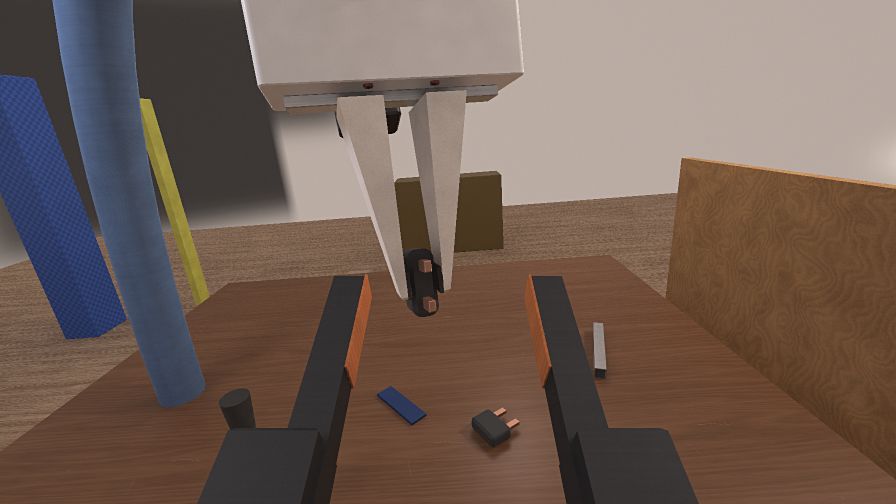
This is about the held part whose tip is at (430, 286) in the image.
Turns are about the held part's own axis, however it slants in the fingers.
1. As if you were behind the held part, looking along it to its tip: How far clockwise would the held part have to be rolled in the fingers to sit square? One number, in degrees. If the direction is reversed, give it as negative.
2
